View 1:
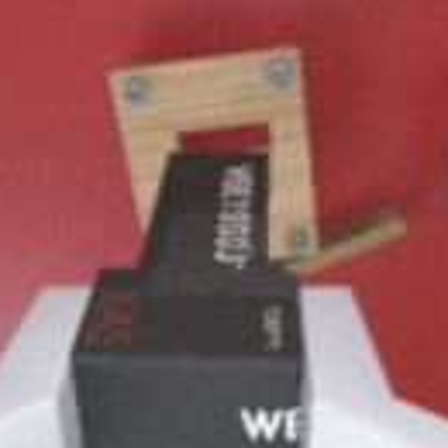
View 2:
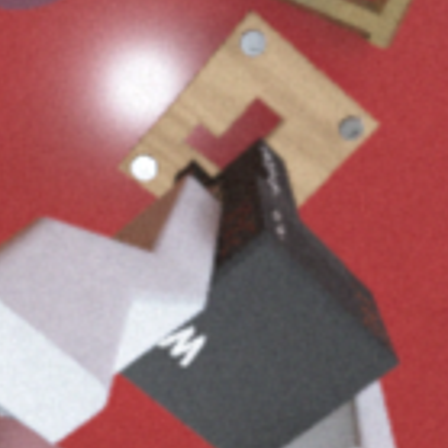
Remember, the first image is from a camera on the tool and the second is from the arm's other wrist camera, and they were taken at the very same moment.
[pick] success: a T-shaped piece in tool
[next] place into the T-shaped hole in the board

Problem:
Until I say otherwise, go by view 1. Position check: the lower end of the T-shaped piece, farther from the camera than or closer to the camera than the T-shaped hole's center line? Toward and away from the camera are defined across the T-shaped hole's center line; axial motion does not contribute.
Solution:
Closer

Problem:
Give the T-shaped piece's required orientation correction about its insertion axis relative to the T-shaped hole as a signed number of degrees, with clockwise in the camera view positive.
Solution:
-8°

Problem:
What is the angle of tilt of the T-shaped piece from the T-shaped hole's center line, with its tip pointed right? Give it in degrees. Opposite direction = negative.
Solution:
1

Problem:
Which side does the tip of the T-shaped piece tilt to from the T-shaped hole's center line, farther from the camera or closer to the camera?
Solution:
Closer

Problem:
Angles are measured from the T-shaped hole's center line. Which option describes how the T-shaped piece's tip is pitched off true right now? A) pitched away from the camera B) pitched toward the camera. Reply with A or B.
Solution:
B
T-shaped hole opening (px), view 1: [229, 170]
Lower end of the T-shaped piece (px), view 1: [219, 196]
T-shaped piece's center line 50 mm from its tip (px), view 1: [203, 332]
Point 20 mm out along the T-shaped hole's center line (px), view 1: [227, 204]
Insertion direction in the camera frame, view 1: [0.01, -0.48, 0.88]
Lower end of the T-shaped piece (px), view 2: [238, 177]
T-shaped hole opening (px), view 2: [242, 139]
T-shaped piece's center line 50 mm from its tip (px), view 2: [248, 278]
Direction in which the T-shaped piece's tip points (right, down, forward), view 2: [-0.09, -0.42, 0.91]
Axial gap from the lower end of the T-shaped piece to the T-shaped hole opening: 20.5 mm
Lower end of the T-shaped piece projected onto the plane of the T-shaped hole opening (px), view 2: [240, 148]
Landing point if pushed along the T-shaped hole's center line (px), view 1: [223, 162]
